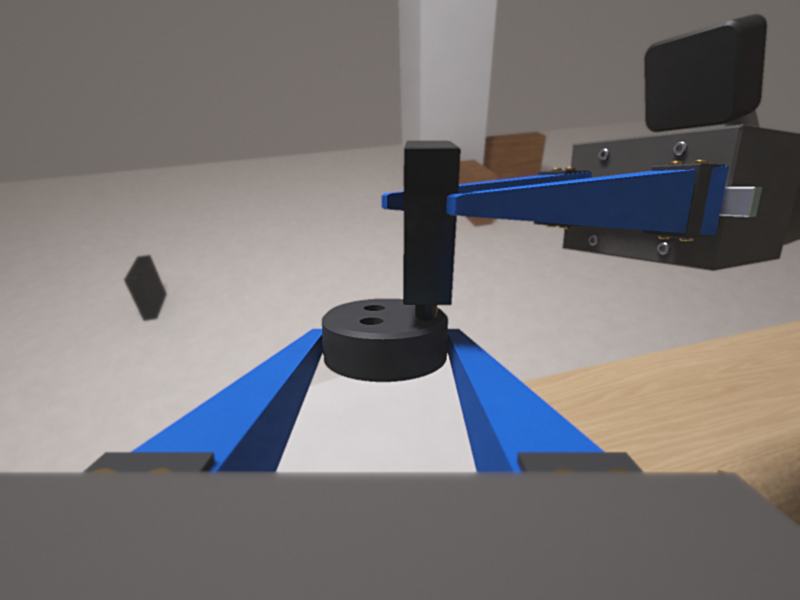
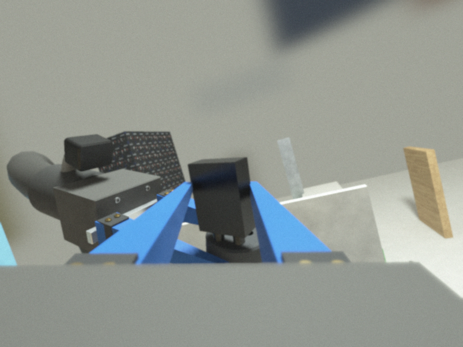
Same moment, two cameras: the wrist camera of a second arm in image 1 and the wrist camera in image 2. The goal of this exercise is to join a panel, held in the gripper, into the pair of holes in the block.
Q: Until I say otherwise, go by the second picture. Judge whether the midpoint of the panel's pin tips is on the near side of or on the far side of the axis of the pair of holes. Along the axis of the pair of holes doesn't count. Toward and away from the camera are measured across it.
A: Near side
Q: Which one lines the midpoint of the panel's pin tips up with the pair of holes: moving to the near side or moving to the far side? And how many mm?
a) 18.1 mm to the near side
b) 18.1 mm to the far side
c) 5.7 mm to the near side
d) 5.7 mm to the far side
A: b
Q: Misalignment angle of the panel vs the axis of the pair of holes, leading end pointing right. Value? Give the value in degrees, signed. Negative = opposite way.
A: 8
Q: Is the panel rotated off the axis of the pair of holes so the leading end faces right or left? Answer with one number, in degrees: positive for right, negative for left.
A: 8
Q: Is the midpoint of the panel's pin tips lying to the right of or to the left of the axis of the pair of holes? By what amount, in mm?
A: Left, 6.3 mm
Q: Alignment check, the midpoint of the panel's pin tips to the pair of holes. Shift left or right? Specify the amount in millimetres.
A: Right, 6.3 mm
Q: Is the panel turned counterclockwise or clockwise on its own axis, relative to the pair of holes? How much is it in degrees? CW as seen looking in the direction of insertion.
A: Clockwise, 2°
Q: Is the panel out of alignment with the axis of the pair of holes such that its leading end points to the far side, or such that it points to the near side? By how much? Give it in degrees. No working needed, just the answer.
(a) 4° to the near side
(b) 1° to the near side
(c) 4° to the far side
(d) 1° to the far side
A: a
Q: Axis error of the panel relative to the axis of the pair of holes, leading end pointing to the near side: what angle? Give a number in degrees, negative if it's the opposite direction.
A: 4
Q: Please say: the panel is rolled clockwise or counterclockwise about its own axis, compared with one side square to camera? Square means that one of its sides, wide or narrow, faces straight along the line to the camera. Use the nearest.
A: Clockwise
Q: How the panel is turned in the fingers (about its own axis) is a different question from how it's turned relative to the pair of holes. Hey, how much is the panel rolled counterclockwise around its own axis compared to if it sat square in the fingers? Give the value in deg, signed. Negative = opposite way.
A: -31
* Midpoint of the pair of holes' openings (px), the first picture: [372, 314]
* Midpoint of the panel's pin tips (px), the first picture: [425, 306]
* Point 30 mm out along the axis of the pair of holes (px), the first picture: [371, 229]
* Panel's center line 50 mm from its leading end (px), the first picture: [429, 162]
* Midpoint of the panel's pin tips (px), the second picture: [229, 241]
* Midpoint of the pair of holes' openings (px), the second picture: [238, 230]
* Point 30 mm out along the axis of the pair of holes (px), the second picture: [238, 192]
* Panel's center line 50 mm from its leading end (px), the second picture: [218, 169]
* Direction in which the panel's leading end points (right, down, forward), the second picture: [0.14, 0.97, 0.21]
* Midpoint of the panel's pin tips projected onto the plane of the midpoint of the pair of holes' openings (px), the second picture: [229, 243]
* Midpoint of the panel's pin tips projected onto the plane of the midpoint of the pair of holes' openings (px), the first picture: [425, 311]
